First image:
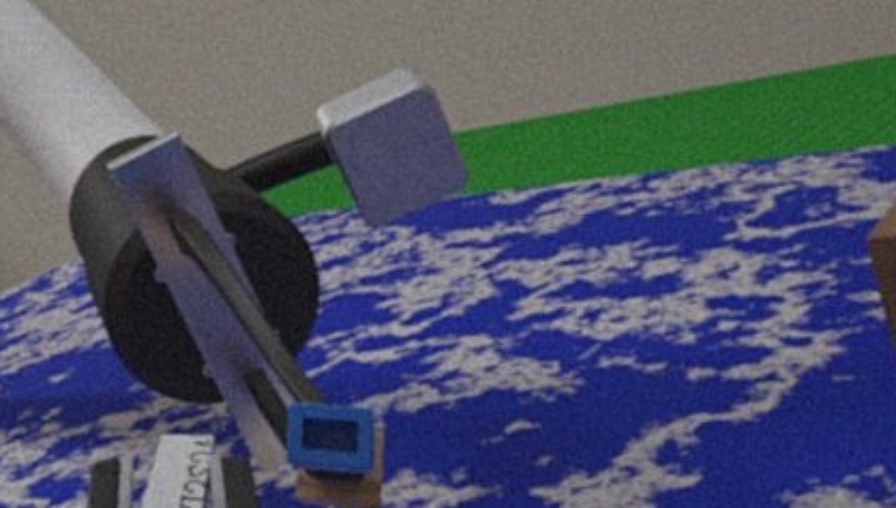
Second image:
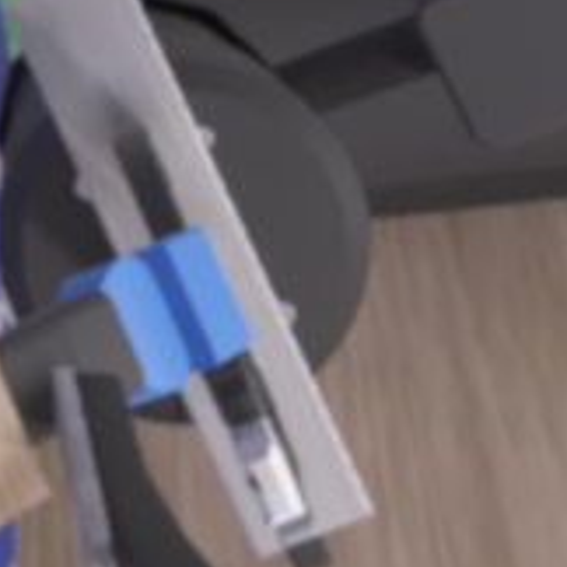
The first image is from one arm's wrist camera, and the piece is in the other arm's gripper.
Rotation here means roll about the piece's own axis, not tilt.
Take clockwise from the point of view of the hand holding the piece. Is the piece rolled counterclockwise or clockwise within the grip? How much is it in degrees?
28.5° counterclockwise

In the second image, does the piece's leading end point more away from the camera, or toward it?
Away

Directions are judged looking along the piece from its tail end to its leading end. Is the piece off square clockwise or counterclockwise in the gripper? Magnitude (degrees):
28.5° counterclockwise

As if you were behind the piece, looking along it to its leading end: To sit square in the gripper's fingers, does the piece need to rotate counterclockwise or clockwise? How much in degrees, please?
28.5° clockwise

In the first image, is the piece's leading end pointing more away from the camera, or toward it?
Toward

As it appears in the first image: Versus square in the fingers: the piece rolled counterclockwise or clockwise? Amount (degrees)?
28.5° clockwise
